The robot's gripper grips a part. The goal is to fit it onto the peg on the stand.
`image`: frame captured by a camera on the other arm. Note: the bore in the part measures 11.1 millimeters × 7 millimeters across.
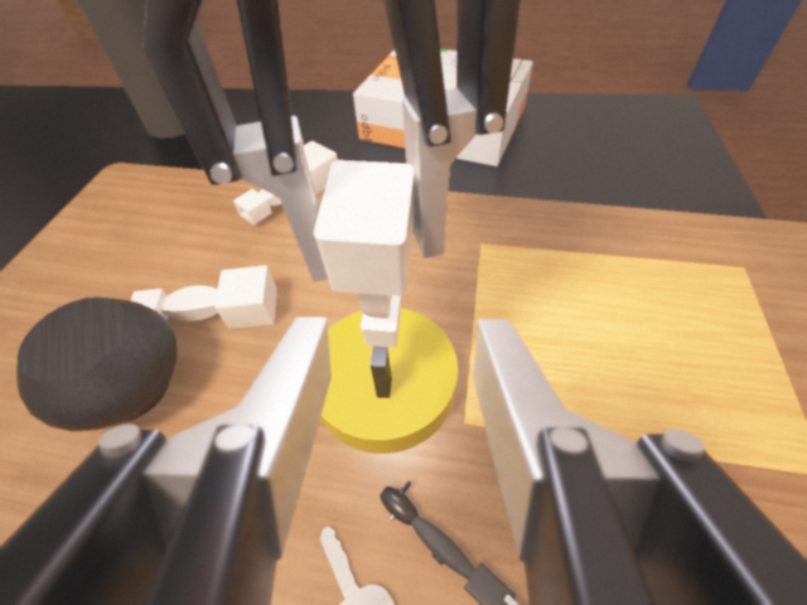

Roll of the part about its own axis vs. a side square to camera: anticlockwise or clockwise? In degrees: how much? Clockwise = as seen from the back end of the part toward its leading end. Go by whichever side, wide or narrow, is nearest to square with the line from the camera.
14° clockwise
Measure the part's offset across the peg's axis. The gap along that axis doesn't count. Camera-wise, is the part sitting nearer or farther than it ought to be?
farther
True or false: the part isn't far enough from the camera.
False
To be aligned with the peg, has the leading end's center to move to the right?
no
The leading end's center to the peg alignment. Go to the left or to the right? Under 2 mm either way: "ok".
left
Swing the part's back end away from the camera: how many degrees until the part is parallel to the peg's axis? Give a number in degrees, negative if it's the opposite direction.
+9
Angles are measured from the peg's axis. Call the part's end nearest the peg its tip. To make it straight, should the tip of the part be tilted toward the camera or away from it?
The tip should be tilted 9° toward the camera.
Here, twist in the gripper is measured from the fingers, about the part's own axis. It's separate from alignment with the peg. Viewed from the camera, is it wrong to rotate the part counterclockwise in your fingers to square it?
No
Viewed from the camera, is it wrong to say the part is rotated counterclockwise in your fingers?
Yes
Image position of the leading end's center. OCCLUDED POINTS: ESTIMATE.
x=383, y=327
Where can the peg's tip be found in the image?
x=378, y=355
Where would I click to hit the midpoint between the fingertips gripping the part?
x=375, y=252
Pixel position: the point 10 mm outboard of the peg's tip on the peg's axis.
x=376, y=343
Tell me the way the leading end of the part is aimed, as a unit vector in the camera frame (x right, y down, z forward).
[0.02, 0.49, 0.87]
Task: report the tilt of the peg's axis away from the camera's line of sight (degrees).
31
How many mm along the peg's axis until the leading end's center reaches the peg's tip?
7.9 mm
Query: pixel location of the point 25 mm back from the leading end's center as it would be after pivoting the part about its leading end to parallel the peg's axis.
x=378, y=291
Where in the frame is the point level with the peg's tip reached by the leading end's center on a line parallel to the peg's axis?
x=384, y=337
